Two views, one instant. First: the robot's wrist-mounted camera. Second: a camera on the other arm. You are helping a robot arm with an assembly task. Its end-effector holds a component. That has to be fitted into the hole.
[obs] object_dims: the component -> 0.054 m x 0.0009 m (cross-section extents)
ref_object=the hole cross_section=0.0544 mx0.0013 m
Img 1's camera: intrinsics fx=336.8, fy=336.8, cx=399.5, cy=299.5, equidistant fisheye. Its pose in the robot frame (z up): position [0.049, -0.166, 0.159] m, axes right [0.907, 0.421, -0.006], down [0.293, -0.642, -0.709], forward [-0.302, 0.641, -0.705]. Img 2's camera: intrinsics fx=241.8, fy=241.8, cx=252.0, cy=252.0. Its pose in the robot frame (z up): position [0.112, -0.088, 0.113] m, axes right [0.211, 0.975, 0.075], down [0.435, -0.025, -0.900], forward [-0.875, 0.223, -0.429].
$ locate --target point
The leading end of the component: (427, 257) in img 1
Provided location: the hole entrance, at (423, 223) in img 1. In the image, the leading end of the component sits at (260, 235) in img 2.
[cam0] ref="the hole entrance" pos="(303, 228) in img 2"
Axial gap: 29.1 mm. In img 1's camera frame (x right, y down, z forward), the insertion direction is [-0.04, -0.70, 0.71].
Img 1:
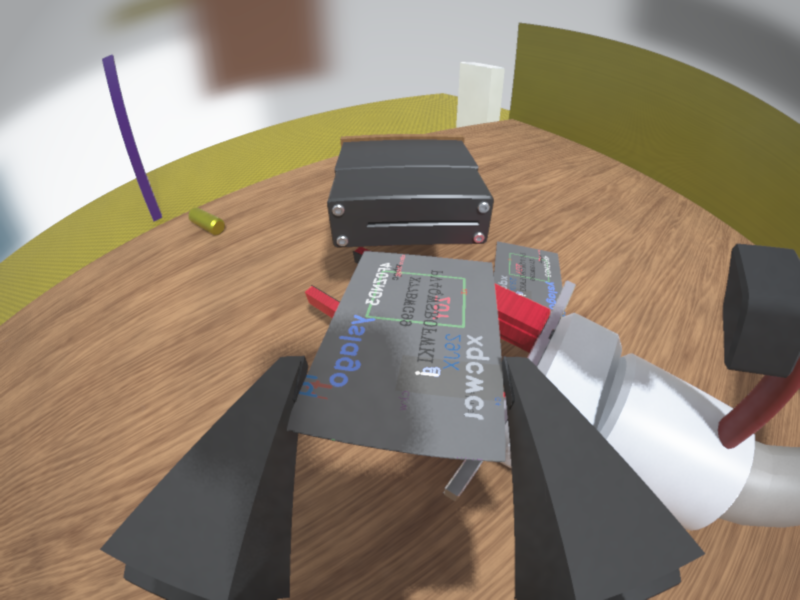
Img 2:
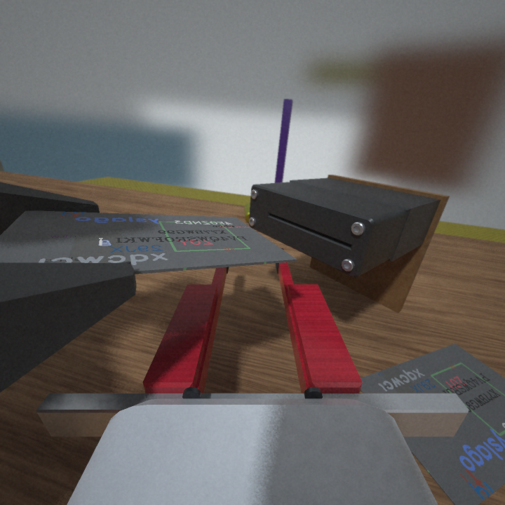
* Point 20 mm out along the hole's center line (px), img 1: (428, 246)
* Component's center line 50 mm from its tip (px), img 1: (411, 342)
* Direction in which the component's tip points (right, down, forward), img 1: [0.16, -0.62, 0.77]
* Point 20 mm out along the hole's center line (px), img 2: (276, 235)
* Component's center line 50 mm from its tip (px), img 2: (140, 236)
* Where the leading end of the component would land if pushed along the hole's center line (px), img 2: (302, 225)
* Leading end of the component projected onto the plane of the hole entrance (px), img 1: (421, 220)
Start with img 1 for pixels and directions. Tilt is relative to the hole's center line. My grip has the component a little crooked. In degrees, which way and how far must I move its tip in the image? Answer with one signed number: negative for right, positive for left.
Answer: 10°
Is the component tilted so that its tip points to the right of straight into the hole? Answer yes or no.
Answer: yes
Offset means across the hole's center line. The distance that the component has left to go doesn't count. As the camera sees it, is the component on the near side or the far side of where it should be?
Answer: the near side
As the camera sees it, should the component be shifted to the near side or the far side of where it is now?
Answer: the far side
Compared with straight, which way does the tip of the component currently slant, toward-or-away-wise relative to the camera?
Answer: Away from the camera
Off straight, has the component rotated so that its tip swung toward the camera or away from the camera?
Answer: Away from the camera
